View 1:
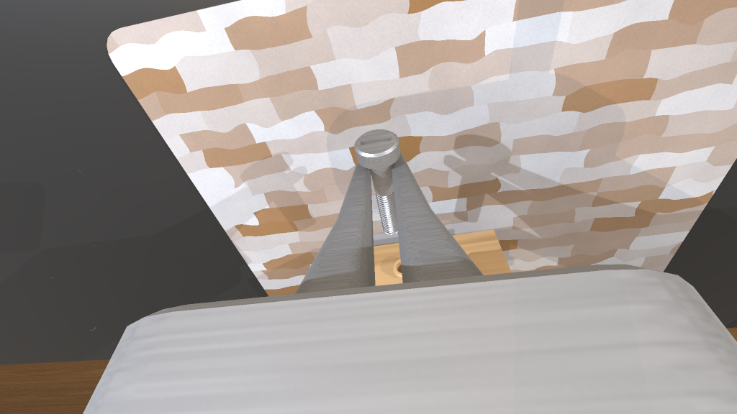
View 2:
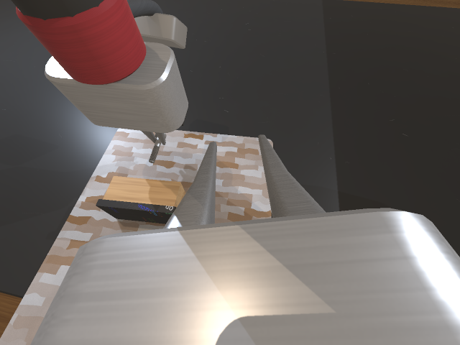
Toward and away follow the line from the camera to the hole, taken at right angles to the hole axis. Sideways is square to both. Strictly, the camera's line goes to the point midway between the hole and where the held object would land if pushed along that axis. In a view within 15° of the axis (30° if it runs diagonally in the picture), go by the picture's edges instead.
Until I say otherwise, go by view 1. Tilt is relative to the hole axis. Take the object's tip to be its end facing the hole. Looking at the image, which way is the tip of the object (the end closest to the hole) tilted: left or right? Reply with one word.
left

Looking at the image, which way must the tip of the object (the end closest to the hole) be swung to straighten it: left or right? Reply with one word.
right

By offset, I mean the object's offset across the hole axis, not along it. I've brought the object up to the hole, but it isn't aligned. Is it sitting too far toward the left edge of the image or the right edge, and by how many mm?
The left edge, 2 mm

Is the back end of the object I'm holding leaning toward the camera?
Yes.

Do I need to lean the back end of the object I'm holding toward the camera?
No.

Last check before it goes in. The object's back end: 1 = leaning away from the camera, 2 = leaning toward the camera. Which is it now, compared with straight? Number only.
2

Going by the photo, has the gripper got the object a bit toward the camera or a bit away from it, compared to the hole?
A bit toward the camera, 1 mm.

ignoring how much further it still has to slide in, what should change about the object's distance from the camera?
make it farther
